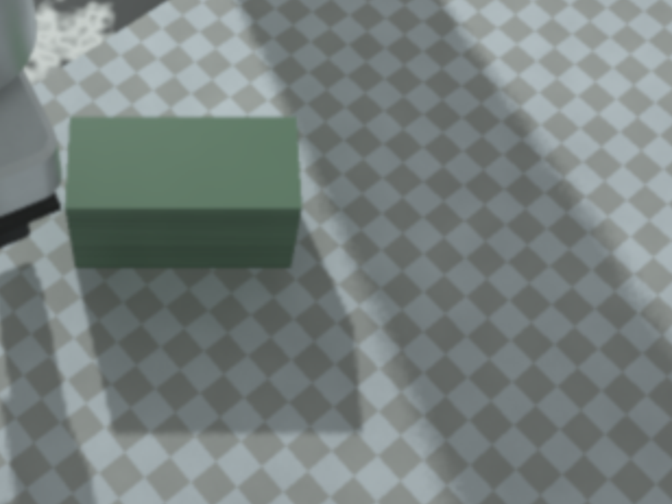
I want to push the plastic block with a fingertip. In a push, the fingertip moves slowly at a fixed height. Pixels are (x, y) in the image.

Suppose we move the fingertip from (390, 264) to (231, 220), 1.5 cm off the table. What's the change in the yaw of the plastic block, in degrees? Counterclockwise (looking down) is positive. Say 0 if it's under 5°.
0
